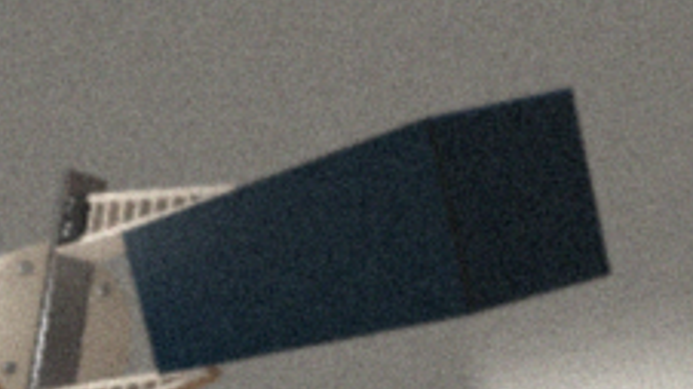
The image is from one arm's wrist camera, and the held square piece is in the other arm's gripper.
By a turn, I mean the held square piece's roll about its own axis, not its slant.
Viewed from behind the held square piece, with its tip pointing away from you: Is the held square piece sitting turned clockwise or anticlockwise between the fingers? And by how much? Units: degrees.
27° clockwise
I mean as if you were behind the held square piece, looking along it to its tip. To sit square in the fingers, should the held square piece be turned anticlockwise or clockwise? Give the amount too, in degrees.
27° anticlockwise
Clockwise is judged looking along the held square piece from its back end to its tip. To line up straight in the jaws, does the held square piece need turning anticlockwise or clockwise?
anticlockwise
